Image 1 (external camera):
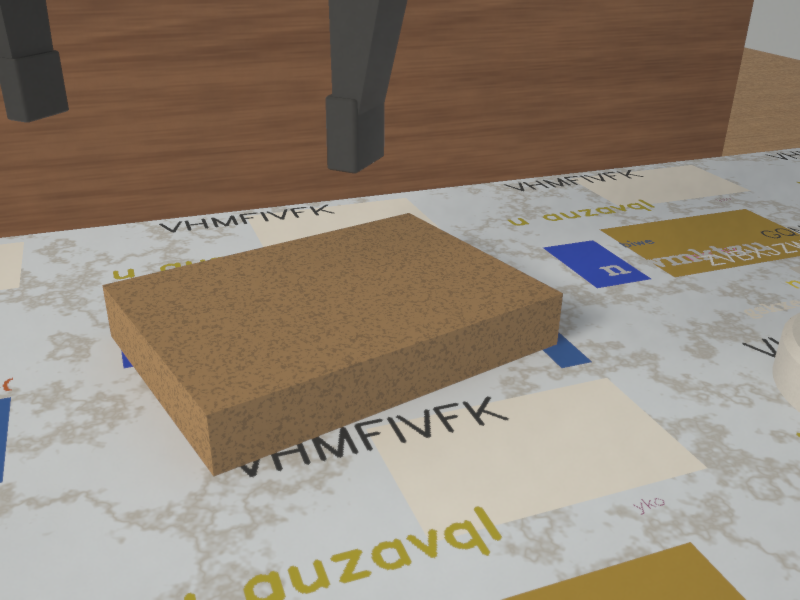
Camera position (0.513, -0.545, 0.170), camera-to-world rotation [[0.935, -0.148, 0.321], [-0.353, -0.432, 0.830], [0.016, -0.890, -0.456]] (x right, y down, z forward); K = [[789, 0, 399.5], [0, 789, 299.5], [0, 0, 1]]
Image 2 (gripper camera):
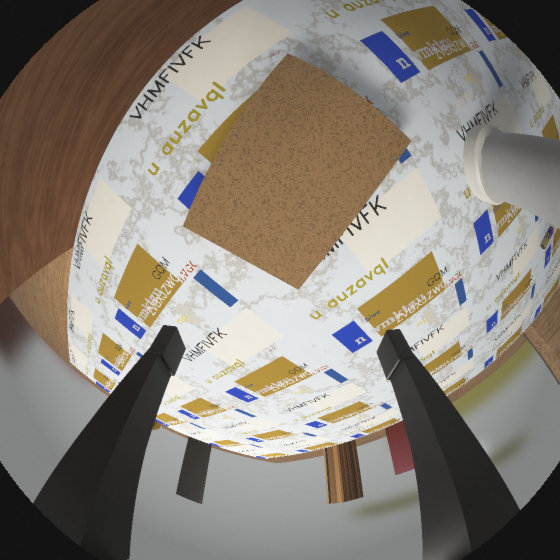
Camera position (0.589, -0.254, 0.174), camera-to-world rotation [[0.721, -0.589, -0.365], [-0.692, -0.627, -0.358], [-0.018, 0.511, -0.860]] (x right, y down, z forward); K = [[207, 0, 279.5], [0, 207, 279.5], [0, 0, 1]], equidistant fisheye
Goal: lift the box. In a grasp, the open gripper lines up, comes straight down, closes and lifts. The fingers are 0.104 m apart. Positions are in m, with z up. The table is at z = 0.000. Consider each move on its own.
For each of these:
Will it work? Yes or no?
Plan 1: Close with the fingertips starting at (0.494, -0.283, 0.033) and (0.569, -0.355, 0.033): No
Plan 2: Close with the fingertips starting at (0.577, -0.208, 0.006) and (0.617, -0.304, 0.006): No
